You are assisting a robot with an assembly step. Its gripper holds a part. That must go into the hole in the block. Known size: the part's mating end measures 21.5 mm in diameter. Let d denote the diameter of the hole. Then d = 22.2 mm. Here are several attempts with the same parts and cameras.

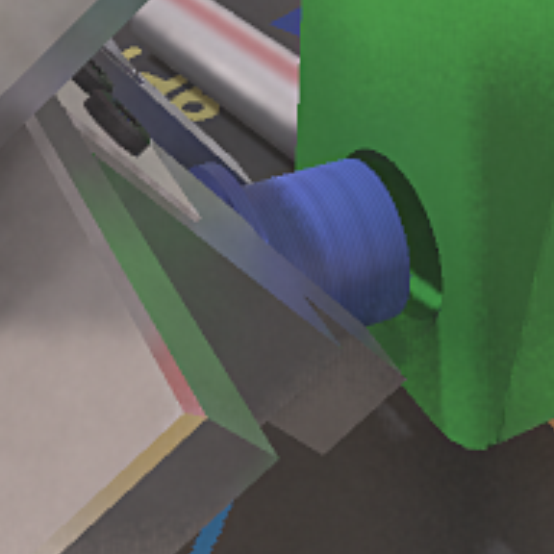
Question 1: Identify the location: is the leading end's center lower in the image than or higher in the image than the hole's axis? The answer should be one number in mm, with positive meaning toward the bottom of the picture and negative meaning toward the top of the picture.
-1.5
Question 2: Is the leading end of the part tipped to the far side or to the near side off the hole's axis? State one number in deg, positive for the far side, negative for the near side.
-2

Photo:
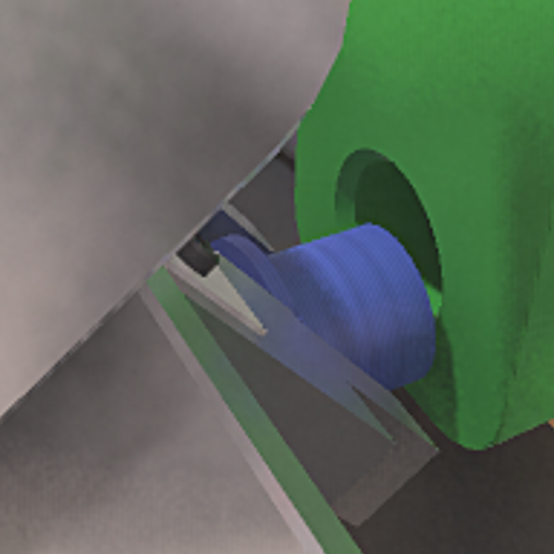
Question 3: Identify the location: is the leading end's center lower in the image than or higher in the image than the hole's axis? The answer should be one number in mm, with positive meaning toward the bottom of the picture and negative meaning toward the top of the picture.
7.4
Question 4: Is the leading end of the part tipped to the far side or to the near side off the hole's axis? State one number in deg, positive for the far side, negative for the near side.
0

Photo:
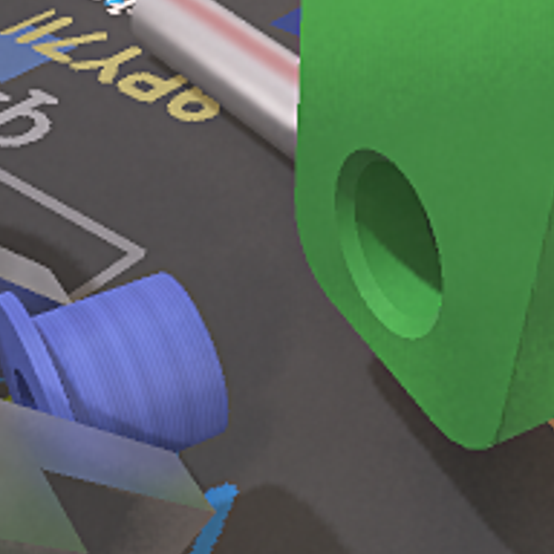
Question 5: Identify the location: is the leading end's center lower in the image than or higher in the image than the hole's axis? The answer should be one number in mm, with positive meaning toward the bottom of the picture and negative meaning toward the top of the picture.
5.1
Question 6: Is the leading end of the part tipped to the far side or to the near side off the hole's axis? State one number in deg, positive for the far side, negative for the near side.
1
